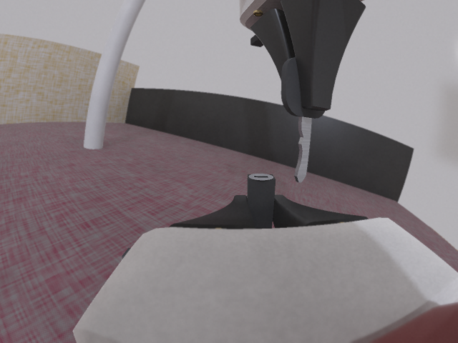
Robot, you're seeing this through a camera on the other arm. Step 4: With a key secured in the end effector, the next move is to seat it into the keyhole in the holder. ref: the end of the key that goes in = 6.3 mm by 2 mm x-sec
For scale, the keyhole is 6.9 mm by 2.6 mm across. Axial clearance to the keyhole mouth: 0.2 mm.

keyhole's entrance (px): [261, 176]
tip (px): [298, 181]
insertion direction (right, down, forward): [0.00, 0.97, 0.24]
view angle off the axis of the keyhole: 75 degrees
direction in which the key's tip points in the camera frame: [-0.03, 0.96, 0.27]
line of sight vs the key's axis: 73 degrees
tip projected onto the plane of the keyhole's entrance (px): [298, 182]
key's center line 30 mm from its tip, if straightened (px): [302, 115]
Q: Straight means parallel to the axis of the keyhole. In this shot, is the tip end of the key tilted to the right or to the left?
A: It's tilted to the left.
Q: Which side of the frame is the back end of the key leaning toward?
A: Right
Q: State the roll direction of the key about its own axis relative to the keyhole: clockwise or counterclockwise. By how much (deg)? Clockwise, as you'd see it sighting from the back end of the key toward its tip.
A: Hard to tell from this view: somewhere between 20 degrees counterclockwise and 55 degrees counterclockwise. I'd look again from closer, or from another side.
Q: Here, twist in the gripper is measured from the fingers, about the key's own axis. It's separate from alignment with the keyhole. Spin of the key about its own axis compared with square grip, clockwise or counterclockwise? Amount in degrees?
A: Can't tell exactly from this view: probably between 22 degrees clockwise and 14 degrees counterclockwise. I'd look again from closer, or from another side.
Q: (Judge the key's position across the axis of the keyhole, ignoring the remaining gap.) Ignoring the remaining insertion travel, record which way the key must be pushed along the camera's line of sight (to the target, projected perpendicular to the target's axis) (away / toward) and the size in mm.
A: Away, 5.5 mm
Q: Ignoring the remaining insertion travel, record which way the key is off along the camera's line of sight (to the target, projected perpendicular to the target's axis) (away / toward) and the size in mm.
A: Toward, 5.5 mm
